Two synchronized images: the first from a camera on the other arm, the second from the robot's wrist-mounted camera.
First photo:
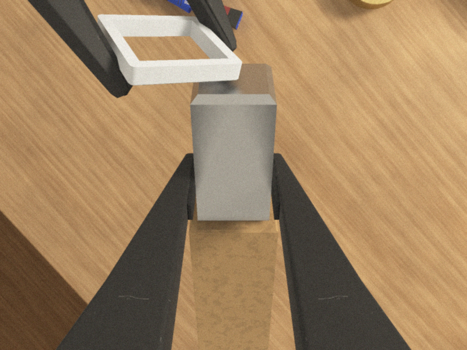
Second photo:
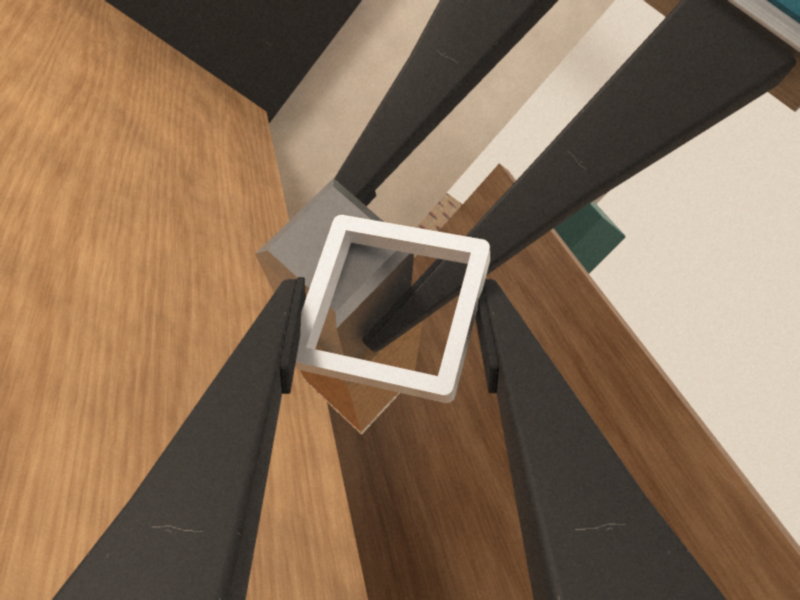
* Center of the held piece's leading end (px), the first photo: (166, 55)
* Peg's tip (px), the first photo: (233, 78)
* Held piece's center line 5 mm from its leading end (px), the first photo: (168, 38)
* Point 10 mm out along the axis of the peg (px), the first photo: (233, 43)
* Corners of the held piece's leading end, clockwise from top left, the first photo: (95, 31), (194, 32), (240, 80), (129, 86)
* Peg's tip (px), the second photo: (334, 247)
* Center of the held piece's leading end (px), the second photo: (393, 310)
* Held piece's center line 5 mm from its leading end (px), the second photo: (389, 299)
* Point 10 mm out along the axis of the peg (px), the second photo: (330, 229)
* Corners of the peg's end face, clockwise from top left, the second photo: (267, 250), (333, 186), (401, 245), (335, 312)
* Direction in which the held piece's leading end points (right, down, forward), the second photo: [0.14, 0.41, 0.90]
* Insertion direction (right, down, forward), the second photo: [-0.01, 0.28, 0.96]
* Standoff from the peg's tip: 6 mm
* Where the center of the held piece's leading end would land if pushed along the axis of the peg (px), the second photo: (393, 317)
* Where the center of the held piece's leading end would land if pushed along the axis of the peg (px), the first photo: (168, 73)
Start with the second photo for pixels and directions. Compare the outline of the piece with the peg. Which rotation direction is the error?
Counterclockwise
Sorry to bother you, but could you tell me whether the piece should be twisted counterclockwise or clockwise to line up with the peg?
Clockwise
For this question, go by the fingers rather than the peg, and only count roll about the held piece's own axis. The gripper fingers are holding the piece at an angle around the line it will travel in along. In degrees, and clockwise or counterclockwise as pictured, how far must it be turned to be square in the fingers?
16 degrees, counterclockwise
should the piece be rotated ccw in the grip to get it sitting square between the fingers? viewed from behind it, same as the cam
yes
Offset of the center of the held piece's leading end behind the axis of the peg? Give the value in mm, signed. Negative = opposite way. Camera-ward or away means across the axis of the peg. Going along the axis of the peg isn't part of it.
-16
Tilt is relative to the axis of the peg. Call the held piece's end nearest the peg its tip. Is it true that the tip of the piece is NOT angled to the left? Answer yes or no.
yes
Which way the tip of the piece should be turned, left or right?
It should be turned to the left.
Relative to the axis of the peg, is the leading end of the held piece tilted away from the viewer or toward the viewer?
Toward
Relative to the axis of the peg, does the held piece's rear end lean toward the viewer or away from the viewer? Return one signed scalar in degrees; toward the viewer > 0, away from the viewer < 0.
-9
